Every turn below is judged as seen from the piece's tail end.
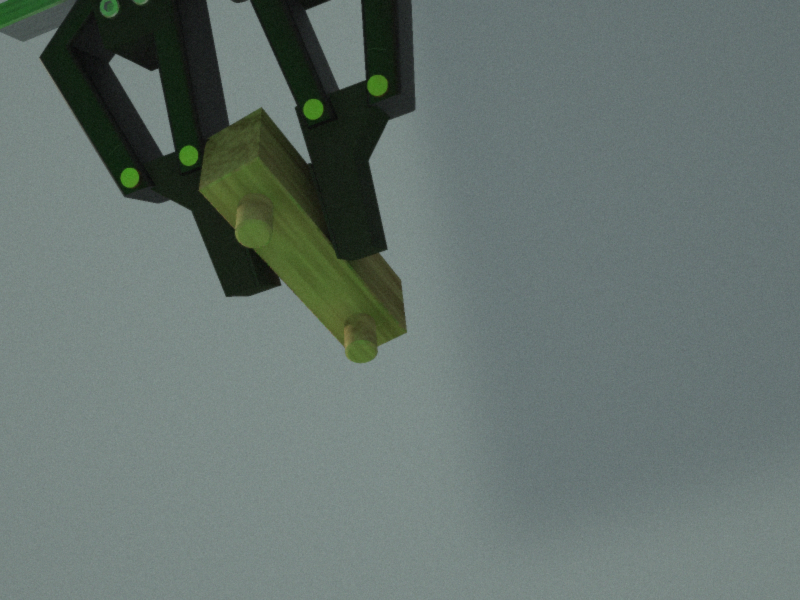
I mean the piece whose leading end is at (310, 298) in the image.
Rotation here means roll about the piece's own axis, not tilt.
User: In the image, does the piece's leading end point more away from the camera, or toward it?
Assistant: Toward
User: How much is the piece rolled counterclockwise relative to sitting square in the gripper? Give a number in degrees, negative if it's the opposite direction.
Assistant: -9.8
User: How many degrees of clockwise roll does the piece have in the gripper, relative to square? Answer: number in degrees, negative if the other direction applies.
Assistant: 9.8
